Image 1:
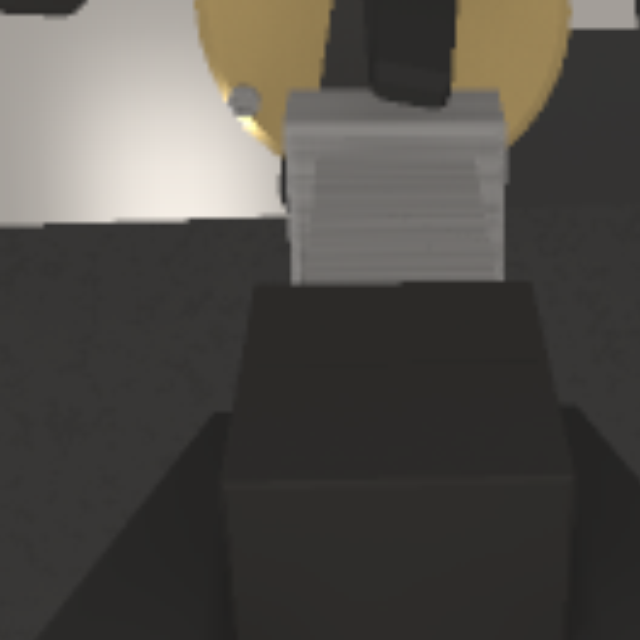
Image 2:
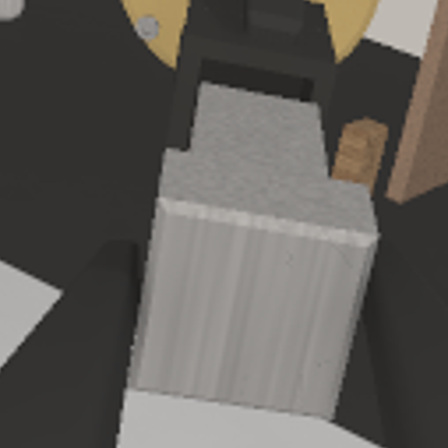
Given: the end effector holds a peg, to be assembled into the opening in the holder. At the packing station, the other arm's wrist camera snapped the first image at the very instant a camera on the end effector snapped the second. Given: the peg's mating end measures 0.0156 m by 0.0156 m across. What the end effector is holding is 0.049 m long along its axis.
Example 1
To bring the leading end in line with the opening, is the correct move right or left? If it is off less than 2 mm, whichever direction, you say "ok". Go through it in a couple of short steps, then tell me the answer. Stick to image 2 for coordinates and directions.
Leading end at (249, 148), opening at (248, 122)
Gap along the axis ≈ 9.0 mm
Pushed straight in, it lands at (248, 126)
Its miss has a component of 0.1 px right
Scale that way ≈ 7.16 px/mm
Offset = 0.1 / 7.16 = 0.0 mm
Answer: ok
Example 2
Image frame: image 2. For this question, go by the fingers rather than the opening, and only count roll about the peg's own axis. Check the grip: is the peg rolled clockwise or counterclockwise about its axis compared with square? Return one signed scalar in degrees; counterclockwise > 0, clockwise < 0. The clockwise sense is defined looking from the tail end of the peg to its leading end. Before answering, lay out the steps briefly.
Across its leading end, its midline runs from (191, 138) to (306, 159)
Square in the fingers, that would run from (190, 148) to (307, 149)
So it's rolled about 11° clockwise
Answer: -11
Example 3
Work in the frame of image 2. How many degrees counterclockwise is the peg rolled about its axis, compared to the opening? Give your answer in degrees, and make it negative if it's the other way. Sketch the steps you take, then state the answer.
Across its leading end, its midline runs from (191, 138) to (306, 159)
Matched to the opening, that would run from (191, 138) to (306, 159)
So it's rolled about 0°
Answer: 0
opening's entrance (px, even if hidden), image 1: (397, 408)
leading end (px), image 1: (402, 365)
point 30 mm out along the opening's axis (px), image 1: (393, 277)
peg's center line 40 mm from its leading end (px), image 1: (397, 212)
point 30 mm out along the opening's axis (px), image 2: (250, 206)
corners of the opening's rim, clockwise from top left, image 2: (201, 57), (315, 79), (292, 184), (183, 164)
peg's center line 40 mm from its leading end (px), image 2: (249, 280)
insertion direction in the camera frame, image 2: [-0.09, -0.48, 0.87]
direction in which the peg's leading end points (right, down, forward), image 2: [-0.08, -0.48, 0.87]
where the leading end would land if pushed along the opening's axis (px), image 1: (403, 409)
